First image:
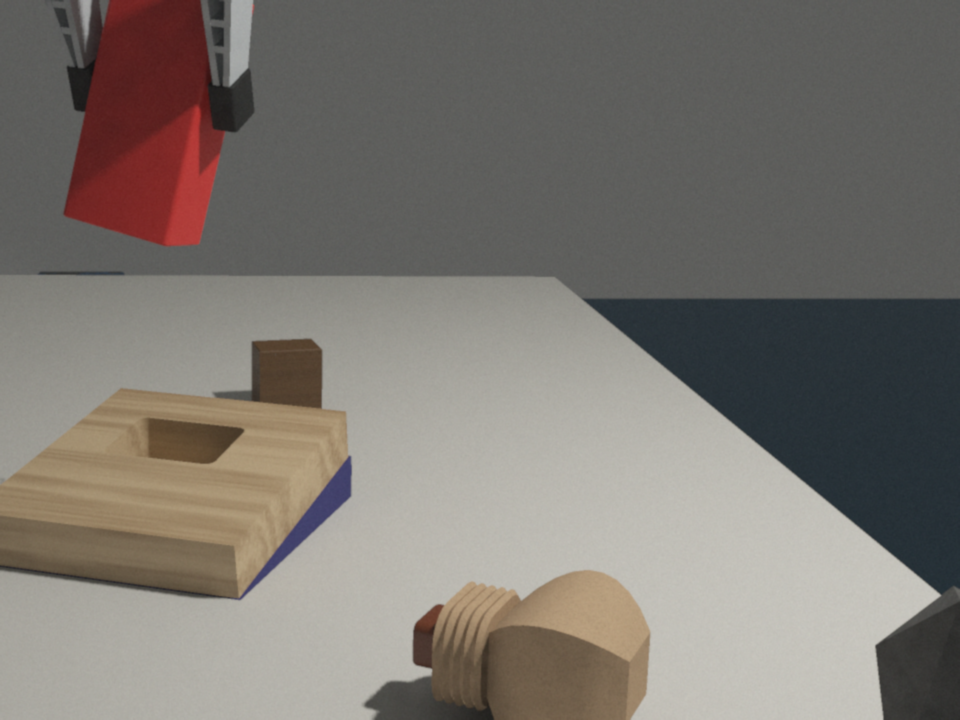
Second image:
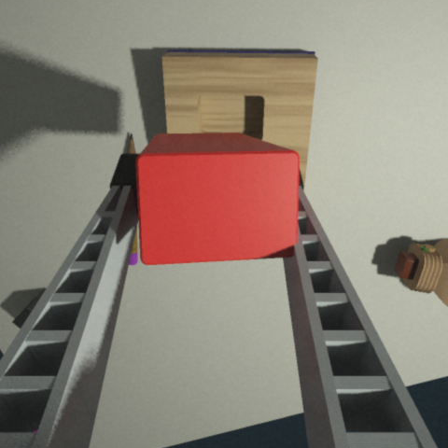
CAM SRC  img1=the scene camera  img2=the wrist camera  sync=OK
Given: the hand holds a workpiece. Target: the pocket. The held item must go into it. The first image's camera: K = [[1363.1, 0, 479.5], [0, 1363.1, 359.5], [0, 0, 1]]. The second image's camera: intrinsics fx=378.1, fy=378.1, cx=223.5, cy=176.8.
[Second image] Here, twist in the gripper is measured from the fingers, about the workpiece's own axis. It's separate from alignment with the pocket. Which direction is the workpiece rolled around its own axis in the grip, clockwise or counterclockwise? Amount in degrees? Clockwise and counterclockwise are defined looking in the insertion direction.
0°
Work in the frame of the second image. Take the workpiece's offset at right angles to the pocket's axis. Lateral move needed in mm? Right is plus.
10.0 mm
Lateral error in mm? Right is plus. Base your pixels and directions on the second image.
-10.0 mm
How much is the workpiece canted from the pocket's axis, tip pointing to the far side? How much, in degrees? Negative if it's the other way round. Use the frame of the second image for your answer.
19
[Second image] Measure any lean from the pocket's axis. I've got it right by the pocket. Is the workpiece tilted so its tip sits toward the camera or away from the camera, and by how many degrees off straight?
Tip away from the camera, 19°
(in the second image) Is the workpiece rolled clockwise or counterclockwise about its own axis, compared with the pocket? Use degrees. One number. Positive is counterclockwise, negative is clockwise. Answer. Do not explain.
0
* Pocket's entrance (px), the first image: (175, 440)
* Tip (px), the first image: (132, 230)
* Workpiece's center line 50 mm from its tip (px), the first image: (164, 85)
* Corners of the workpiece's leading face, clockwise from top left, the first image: (63, 216), (100, 216), (198, 244), (165, 246)
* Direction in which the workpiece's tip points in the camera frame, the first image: [-0.26, 0.95, 0.16]
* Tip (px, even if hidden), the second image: (199, 163)
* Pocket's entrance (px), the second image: (230, 118)
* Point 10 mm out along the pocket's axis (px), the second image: (229, 123)
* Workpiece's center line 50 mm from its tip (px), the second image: (208, 182)
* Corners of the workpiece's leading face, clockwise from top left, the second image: (156, 135), (239, 133), (239, 189), (158, 192)
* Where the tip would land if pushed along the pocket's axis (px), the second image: (215, 114)
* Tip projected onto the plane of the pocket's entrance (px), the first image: (154, 434)
